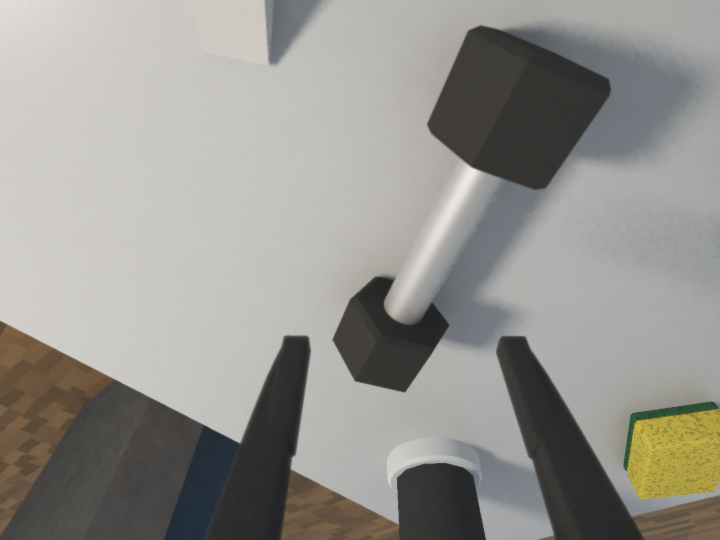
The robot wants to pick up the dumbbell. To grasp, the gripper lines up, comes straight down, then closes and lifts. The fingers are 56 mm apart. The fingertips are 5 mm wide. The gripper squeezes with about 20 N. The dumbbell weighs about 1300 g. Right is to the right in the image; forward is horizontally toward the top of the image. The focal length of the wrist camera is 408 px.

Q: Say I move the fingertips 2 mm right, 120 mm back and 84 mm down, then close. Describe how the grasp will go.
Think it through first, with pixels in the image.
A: Open fingertips: [342, 368] and [428, 368]
Their height above the table: 34 mm
Way in: clear.
The fingers overlap it by 18 mm from their tips.
They meet a corner or a slope.
That's too steep for friction to hold.
Answer: It slips out as the fingers close.
